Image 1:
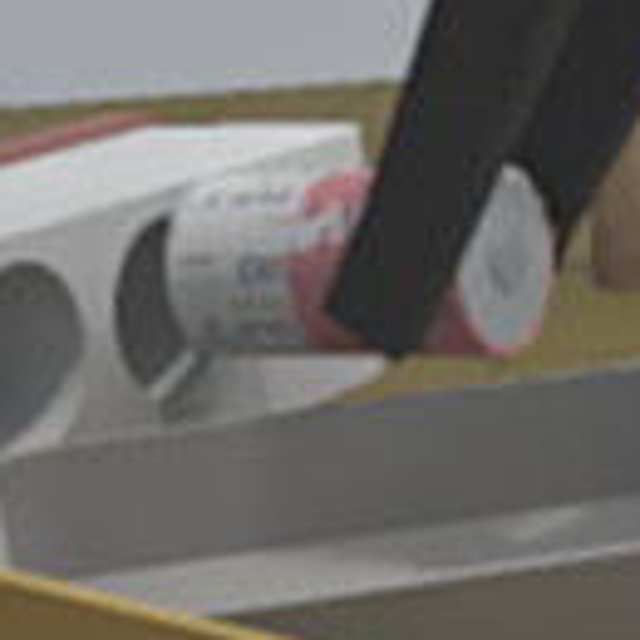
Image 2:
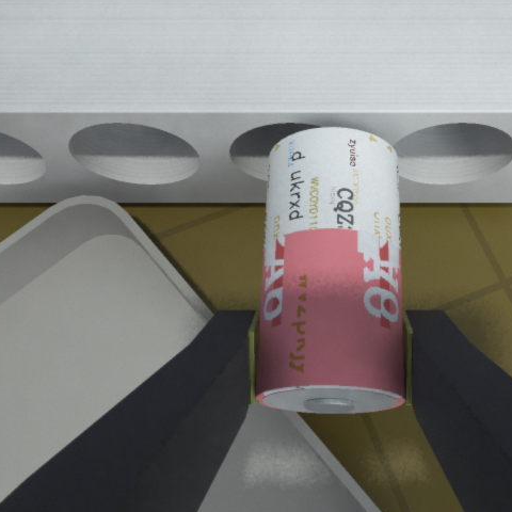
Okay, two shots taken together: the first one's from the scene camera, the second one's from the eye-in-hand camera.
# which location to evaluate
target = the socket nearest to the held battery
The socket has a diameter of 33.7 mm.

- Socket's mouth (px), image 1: (169, 306)
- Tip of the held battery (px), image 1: (220, 266)
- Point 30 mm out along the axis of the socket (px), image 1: (308, 309)
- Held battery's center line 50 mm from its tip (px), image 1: (451, 261)
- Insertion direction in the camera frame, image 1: [-0.88, 0.01, 0.47]
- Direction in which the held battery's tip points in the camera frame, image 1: [-0.87, 0.04, 0.48]
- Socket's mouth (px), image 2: (293, 156)
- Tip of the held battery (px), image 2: (333, 161)
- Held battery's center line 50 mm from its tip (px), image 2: (330, 353)
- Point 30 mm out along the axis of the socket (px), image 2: (291, 262)
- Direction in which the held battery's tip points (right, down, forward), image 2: [0.01, -0.92, 0.39]
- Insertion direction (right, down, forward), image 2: [0.00, -0.93, 0.36]
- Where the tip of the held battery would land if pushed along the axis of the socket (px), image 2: (333, 146)
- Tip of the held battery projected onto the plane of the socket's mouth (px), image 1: (200, 265)
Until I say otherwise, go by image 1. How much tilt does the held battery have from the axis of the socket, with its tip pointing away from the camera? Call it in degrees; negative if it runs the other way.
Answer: 1
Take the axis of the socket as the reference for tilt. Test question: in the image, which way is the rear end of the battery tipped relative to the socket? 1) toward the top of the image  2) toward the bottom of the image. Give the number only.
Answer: 1
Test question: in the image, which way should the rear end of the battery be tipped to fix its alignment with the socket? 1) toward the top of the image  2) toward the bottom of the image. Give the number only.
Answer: 2
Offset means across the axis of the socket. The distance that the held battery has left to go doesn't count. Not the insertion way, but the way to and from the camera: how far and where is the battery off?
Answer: 9.1 mm too far from the camera
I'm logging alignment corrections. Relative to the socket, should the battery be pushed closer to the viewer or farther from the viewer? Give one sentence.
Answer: It should be pushed closer to the viewer.
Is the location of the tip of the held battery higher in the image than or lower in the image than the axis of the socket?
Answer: Higher
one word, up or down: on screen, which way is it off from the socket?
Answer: up
